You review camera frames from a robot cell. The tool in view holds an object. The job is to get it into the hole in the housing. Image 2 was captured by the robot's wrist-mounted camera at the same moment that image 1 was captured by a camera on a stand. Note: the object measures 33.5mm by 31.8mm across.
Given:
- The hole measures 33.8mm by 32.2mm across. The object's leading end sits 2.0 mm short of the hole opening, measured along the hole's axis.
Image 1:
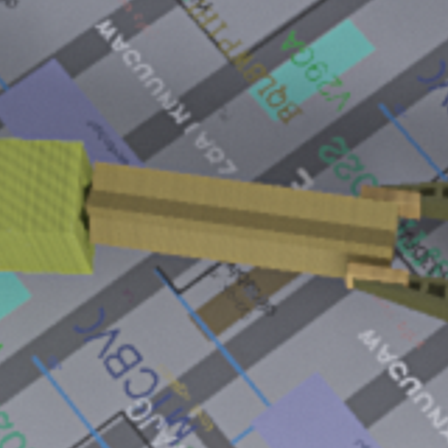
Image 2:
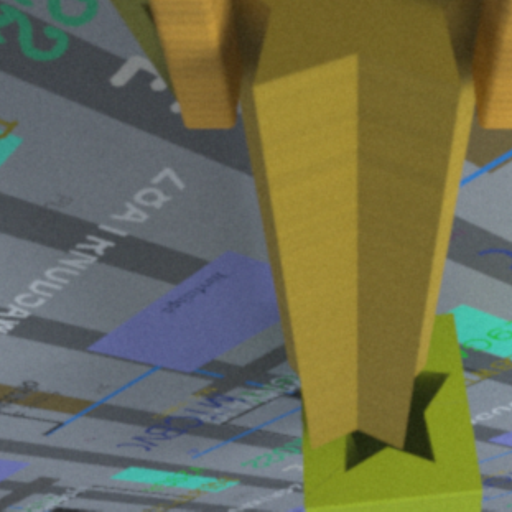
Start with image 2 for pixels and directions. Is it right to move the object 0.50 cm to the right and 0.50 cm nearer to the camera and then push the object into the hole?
No. Tilt the object's tail end 6 deg to the left, pivoting on its leading end. Roll it 4 deg anticlockwise, as seen from its tail end. Then make that move, and guide it straight in.
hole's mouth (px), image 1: (87, 209)
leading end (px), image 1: (95, 201)
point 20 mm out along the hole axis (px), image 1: (136, 211)
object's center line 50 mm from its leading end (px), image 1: (213, 217)
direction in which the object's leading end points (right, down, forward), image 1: [-0.99, -0.14, 0.03]
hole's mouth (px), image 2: (383, 403)
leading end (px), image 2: (357, 387)
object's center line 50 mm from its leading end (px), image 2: (357, 294)
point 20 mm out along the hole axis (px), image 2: (376, 374)
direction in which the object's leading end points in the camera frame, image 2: [0.00, 0.63, 0.78]
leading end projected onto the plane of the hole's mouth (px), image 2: (358, 390)
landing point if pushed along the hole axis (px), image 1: (90, 200)
